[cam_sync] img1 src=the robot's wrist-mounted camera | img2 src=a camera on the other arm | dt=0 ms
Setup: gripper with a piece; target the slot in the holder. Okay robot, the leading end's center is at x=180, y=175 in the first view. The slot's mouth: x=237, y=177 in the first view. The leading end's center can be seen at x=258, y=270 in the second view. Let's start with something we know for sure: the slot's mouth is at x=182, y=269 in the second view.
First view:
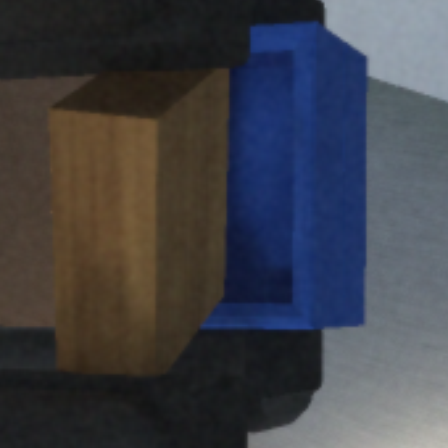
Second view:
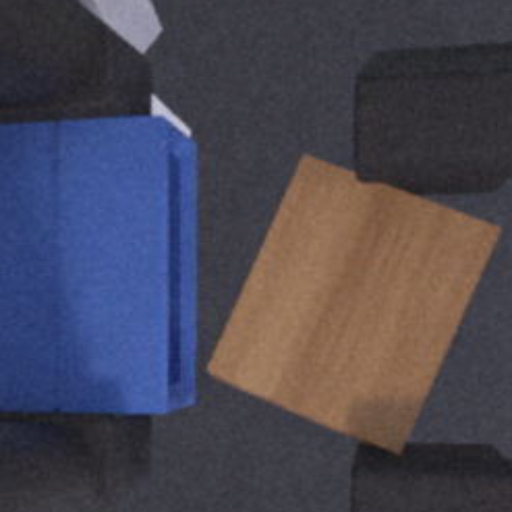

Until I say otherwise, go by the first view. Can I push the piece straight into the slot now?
Not yet. Tilt the piece's tail end 22.0° toward the top of the picture and 6.8° to the far side, pivoting on its leading end. Roll it 8.4° counterclockwise, as seen from its tail end. Shift the piece 1.2 mm toward the top of the picture and 2.8 mm to the near side. Then slide it straight in.

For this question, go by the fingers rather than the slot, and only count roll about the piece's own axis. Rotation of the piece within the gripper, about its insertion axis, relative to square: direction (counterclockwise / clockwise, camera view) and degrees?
clockwise, 8.2°

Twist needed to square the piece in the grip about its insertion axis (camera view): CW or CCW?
CCW

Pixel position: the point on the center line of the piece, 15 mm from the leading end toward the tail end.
x=128, y=226

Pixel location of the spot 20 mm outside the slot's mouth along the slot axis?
x=169, y=159

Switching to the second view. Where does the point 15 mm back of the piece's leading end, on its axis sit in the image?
x=388, y=323

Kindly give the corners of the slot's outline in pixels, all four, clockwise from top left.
x=171, y=143, x=192, y=159, x=191, y=383, x=171, y=388

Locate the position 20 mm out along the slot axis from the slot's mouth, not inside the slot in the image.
x=362, y=266

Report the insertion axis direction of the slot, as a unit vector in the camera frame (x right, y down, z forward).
[-0.96, -0.01, 0.29]

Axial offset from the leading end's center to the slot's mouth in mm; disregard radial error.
9.1 mm

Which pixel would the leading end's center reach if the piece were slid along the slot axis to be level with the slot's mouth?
x=176, y=271

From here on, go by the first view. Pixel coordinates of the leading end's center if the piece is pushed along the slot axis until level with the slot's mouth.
x=211, y=182

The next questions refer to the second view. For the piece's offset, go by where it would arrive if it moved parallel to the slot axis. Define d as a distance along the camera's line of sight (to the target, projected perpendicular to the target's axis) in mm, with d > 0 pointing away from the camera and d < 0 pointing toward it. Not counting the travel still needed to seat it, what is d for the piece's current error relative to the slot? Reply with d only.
-3.0

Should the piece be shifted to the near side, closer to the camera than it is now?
No
